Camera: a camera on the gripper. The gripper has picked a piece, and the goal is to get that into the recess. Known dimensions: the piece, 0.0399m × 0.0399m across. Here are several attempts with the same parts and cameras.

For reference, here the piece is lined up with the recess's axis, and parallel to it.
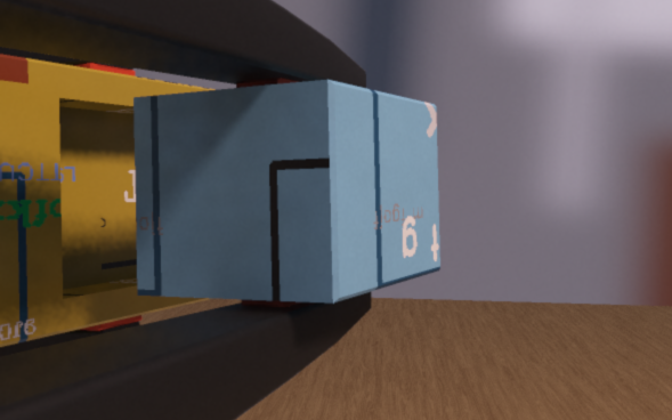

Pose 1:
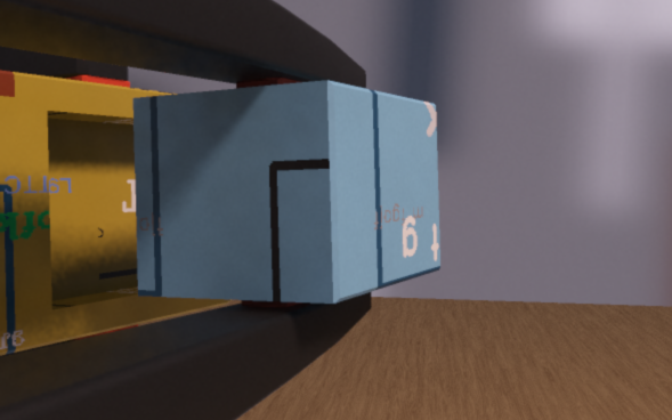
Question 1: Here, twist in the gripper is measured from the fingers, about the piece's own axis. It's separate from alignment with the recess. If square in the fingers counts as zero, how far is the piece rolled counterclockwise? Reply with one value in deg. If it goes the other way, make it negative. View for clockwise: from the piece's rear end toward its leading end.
0

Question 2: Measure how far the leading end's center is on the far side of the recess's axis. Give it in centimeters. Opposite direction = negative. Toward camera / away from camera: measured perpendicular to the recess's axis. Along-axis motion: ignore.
+0.1

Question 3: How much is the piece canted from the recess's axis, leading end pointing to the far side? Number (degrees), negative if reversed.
-4
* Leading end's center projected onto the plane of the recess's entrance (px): (152, 196)

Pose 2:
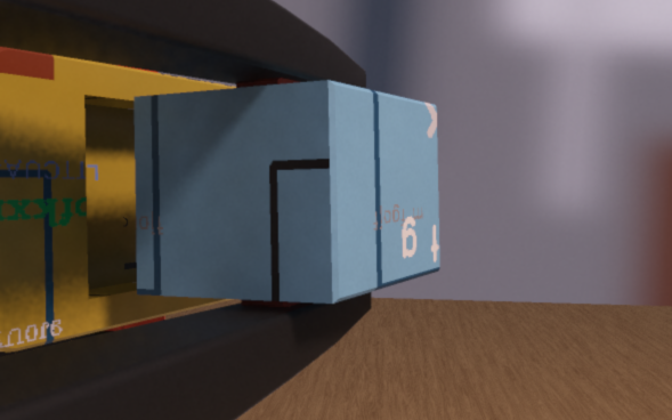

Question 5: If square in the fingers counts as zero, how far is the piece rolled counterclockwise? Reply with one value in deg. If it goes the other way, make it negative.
0

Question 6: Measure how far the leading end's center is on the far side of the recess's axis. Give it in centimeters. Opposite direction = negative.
0.0

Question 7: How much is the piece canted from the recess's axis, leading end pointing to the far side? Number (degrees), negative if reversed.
0
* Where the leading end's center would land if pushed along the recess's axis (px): (176, 194)

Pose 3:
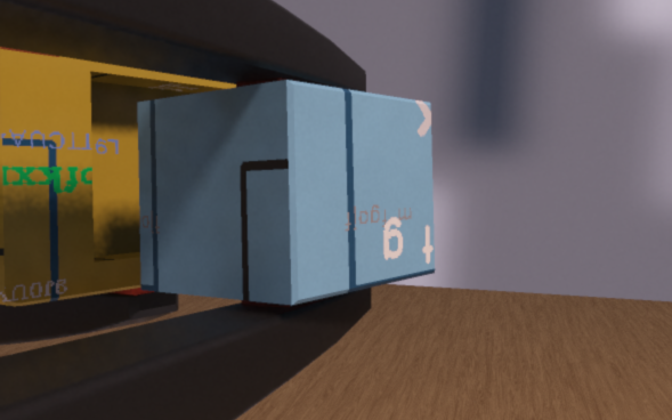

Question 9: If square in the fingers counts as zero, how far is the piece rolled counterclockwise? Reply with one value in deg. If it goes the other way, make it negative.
0

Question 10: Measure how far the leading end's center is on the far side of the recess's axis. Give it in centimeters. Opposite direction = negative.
+0.1

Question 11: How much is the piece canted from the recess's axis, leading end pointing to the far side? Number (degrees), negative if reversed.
0
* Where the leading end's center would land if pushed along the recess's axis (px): (190, 194)

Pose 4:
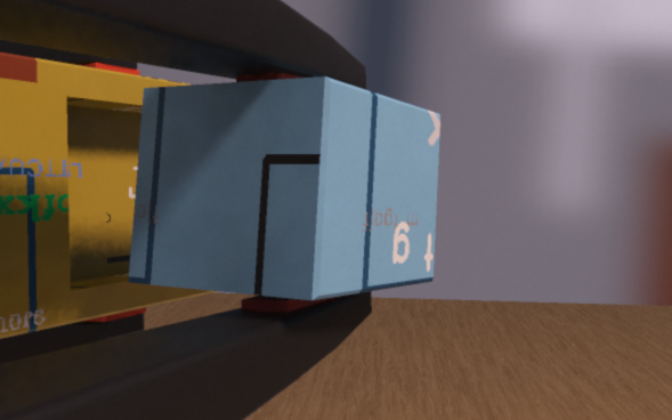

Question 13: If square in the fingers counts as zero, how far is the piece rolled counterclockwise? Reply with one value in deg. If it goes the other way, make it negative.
-4

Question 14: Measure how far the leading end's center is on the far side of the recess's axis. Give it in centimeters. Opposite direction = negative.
-0.2

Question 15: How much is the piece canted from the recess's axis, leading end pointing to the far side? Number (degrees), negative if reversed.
+3
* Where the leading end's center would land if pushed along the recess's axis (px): (148, 191)

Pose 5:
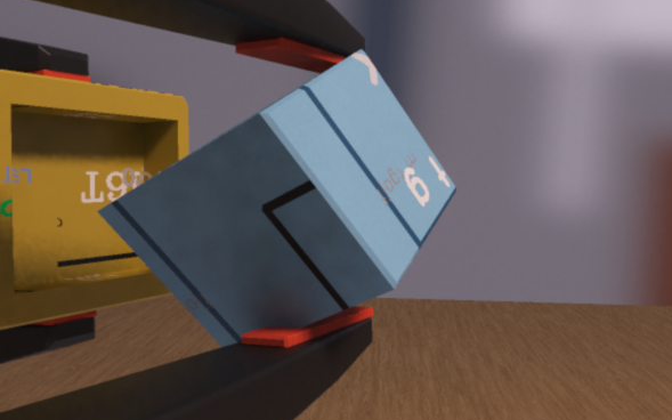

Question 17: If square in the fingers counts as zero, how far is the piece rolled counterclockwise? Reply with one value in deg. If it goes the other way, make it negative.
+29

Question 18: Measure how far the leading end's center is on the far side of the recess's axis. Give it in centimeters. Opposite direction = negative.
+0.1

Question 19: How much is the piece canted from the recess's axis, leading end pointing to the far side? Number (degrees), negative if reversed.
+6
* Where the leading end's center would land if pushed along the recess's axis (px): (110, 237)

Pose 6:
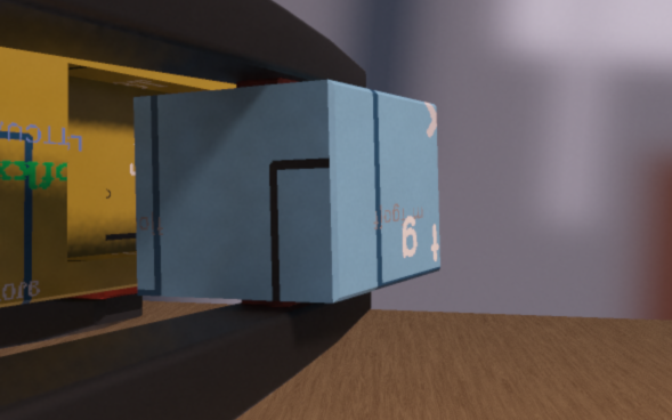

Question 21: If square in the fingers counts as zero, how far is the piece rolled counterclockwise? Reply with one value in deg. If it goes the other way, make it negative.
0

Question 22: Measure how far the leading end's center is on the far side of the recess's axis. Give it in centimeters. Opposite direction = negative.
-0.1

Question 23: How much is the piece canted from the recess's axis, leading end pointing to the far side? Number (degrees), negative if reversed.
0
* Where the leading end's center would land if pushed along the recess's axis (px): (156, 195)

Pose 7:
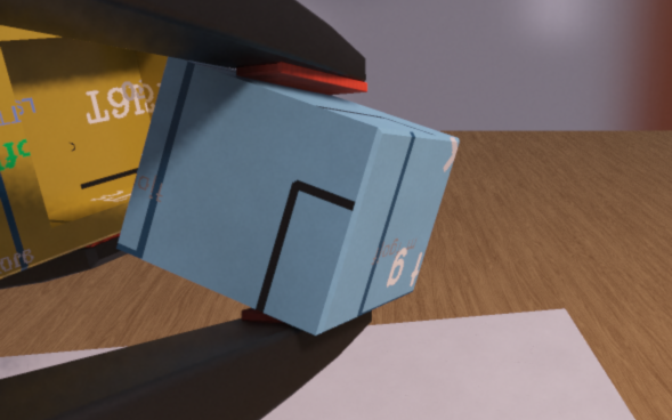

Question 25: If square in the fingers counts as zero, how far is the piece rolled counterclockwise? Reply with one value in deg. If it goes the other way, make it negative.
+1

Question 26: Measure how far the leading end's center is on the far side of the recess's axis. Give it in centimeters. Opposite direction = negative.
-0.5

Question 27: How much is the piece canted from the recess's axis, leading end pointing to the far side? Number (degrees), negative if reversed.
-3
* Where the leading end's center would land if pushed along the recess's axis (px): (94, 151)
